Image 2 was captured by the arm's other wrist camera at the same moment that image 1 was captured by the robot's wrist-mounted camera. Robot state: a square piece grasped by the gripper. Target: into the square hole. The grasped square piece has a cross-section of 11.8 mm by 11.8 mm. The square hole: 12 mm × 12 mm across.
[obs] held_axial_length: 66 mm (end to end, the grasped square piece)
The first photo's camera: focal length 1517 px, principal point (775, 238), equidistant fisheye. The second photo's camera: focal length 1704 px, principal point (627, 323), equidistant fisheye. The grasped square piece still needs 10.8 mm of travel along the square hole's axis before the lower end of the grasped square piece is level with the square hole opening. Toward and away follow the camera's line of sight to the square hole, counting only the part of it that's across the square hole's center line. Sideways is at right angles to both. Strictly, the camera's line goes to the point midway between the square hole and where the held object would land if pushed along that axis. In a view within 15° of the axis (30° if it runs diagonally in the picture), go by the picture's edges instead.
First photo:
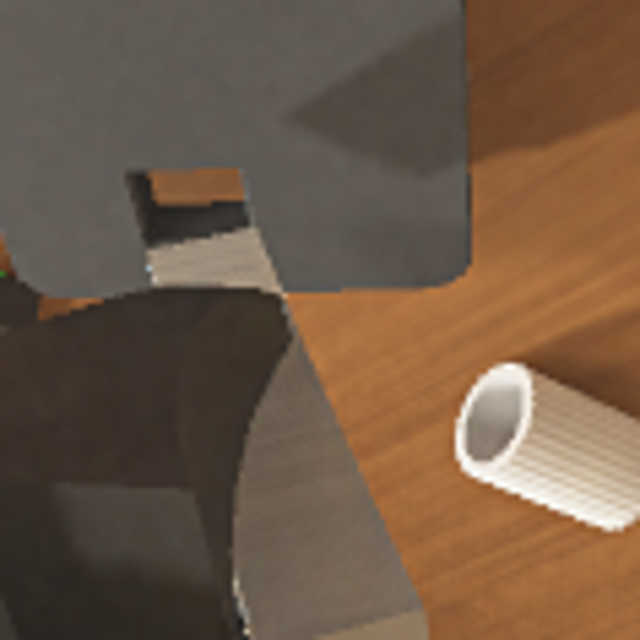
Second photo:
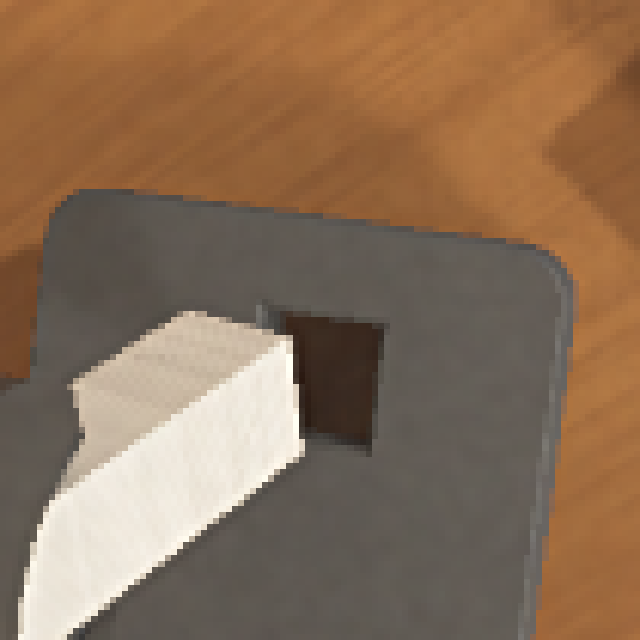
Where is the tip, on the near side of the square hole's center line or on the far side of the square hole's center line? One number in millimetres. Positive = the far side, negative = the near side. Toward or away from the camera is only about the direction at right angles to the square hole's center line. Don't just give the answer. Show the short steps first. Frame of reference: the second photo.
The second photo: tip at (244, 381), square hole at (313, 379)
The first photo: tip at (210, 289), square hole at (192, 210)
Let g be the gap along the axis, d the offset away from the second photo's camera, and s the offset downward in the second photo
s ≈ -1.3 mm
In the second photo it looks 6.2 mm out along the axis: 0.34 g + 0.94 d + 0.01 s = 6.2
In the first photo it looks 7.9 mm out along the axis: 0.76 g - 0.38 d - 0.53 s = 7.9
Solving: g = 10.8 mm, d = 2.7 mm
Answer: 2.7
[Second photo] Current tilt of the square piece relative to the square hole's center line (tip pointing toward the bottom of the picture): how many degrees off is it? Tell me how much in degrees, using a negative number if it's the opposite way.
-16
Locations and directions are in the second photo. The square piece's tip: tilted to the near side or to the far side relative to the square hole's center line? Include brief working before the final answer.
Tip at (244, 381)
20 mm back along its center line: (96, 484)
If it were straight, that would be at (154, 402)
The difference has a component of 89.2 px to the far side
At about 10.86 px/mm, that's 89.2 / 10.86 = 8.2 mm
Its back end leans asin(8.2 / 20) = 24° that way, so its tip points to the near side
Answer: near side
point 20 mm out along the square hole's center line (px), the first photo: (175, 359)
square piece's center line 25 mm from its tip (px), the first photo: (250, 407)
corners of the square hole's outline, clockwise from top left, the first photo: (130, 175), (238, 172), (252, 244), (150, 247)
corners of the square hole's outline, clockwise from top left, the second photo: (262, 308), (379, 326), (365, 450), (249, 430)
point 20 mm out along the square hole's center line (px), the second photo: (237, 398)
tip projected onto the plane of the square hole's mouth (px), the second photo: (284, 372)
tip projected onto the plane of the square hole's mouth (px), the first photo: (219, 211)
